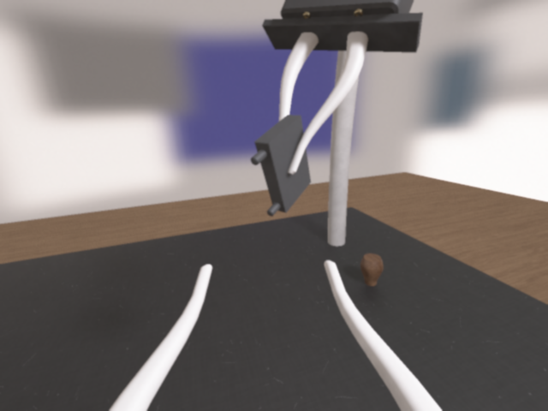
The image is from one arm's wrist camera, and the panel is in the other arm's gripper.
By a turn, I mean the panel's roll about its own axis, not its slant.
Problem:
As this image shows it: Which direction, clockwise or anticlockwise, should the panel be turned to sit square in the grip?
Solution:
Clockwise
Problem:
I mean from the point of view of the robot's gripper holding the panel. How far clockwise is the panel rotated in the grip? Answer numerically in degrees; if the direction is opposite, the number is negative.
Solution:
+7
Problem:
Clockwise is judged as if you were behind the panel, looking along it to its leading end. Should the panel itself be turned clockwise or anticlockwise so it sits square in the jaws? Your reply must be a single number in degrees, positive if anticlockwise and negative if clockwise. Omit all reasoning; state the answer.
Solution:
+7
